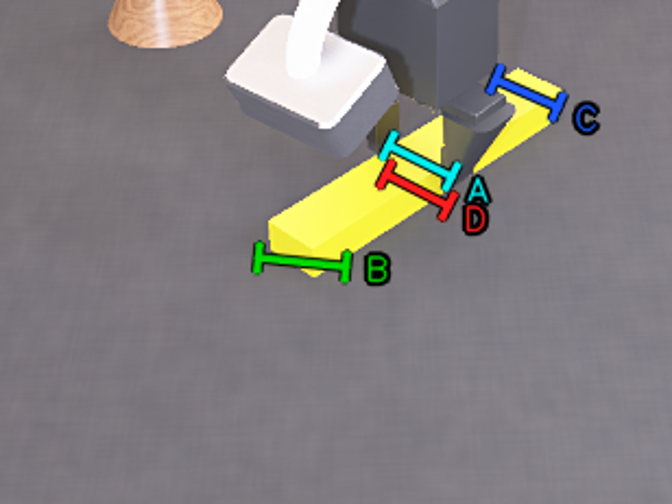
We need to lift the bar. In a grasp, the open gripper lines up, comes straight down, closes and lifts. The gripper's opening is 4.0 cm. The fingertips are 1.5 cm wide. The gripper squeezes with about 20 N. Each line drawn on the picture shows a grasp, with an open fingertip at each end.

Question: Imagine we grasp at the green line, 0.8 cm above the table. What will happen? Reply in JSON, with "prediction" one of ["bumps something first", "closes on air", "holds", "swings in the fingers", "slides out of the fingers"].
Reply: {"prediction": "slides out of the fingers"}
